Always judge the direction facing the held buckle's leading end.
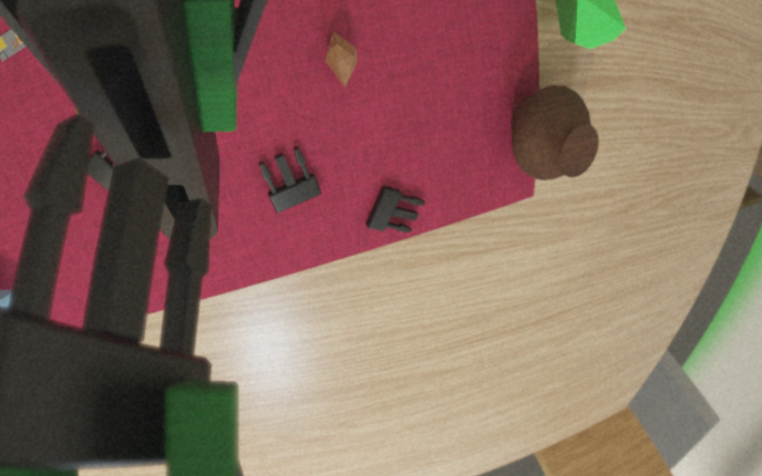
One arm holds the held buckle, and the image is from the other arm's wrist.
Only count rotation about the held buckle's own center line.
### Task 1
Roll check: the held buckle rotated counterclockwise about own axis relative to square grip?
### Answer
no
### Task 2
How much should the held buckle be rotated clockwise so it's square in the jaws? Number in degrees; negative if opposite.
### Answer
-31
